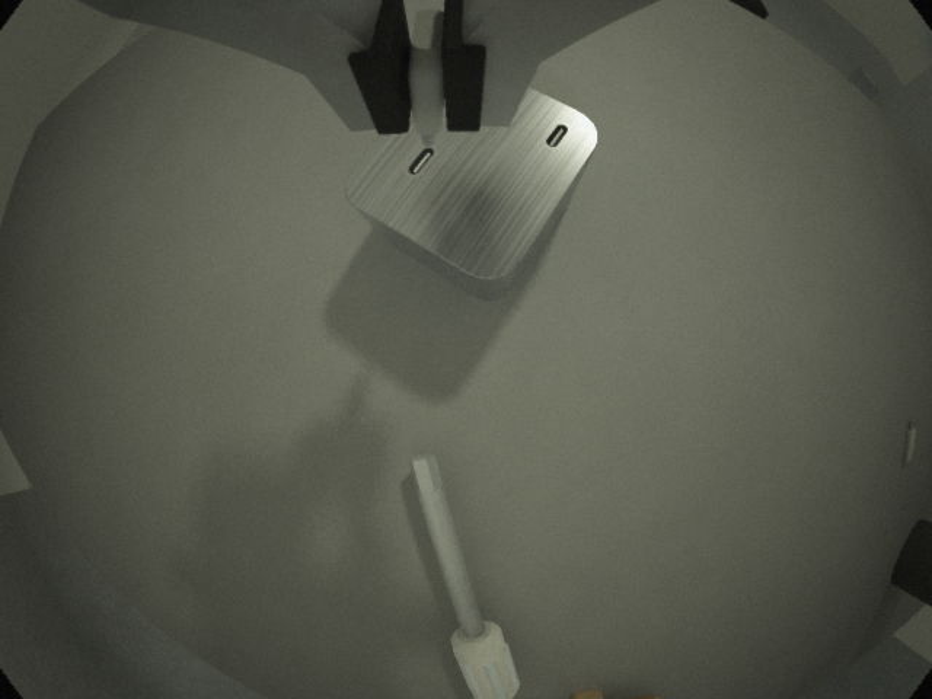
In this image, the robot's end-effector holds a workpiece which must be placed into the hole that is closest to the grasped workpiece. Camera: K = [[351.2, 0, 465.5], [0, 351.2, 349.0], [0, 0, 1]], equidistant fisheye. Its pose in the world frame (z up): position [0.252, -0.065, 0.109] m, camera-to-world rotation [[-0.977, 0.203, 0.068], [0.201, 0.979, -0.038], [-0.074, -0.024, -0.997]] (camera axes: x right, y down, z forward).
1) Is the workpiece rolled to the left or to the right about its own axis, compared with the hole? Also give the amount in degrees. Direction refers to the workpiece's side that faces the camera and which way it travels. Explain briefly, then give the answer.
Across its leading end, its midline runs from (422, 129) to (435, 129)
Matched to the hole, that would run from (423, 126) to (434, 132)
So it's rolled about 33° to the right
Final answer: 33° right
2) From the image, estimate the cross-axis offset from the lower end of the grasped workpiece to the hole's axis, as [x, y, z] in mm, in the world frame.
[4.4, -6.1, 0.0]
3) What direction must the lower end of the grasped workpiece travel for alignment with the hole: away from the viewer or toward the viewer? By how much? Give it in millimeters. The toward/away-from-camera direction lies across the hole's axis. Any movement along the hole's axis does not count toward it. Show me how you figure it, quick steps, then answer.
Leading end at (429, 129), hole at (421, 160)
Gap along the axis ≈ 19.9 mm
Pushed straight in, it lands at (442, 176)
Its miss has a component of 21.0 px toward the viewer
Scale that way ≈ 3.23 px/mm
Offset = 21.0 / 3.23 = 6.5 mm
Final answer: 6.5 mm away
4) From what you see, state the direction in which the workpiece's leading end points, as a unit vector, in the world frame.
[0.14, -0.13, -0.98]
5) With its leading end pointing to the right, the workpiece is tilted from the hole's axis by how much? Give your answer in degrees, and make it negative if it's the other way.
-7
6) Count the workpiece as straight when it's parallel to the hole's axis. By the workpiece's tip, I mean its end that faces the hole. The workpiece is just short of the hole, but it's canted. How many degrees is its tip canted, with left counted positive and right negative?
+7°
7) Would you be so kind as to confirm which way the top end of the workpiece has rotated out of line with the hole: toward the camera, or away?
Toward
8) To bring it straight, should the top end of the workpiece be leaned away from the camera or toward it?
Lean it 8 degrees away from the camera.
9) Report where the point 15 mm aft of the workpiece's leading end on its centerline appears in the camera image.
(428, 85)
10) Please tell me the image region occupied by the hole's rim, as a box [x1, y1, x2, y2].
[408, 147, 434, 174]
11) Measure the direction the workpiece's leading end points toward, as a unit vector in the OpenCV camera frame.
[-0.09, -0.08, 0.99]
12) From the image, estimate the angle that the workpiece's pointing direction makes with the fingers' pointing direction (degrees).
5
